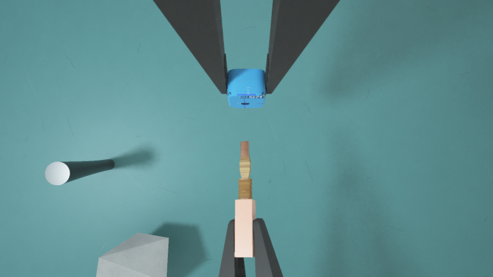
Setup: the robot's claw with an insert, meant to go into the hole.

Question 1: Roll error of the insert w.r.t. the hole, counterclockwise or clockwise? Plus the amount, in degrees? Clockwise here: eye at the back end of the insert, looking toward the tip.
Hard to tell from this view: somewhere between 1 deg counterclockwise and 56 deg counterclockwise. A closer look or another angle would help.
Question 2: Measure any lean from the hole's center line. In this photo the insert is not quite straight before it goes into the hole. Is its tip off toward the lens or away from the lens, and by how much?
Away from the lens, 7°
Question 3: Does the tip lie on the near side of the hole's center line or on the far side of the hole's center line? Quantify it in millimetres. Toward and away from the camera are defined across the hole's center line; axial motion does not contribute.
far side, 3.0 mm
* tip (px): (245, 141)
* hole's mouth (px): (245, 103)
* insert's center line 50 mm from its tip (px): (245, 227)
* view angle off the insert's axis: 73 deg
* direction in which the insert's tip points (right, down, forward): [0.00, -0.95, 0.31]
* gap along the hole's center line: 23.4 mm
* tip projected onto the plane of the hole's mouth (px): (245, 105)
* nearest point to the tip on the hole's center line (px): (245, 141)
